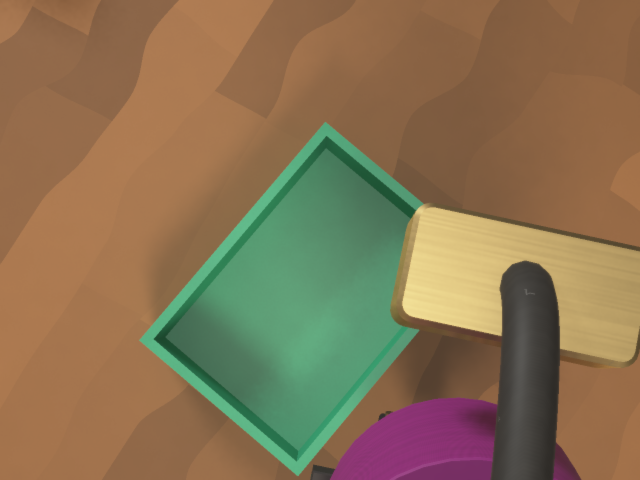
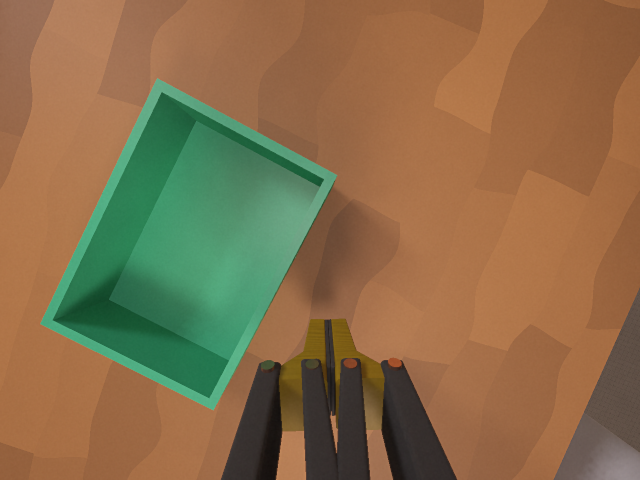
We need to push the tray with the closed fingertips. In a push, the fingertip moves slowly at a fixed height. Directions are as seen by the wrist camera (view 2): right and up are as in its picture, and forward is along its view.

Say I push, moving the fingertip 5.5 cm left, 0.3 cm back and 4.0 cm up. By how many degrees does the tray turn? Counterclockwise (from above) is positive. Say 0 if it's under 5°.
0

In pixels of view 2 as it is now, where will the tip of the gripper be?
(209, 255)

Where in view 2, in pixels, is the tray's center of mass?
(207, 246)

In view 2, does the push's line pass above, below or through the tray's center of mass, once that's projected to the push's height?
Through it

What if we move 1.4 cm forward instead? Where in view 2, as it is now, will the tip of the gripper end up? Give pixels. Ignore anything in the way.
(327, 329)
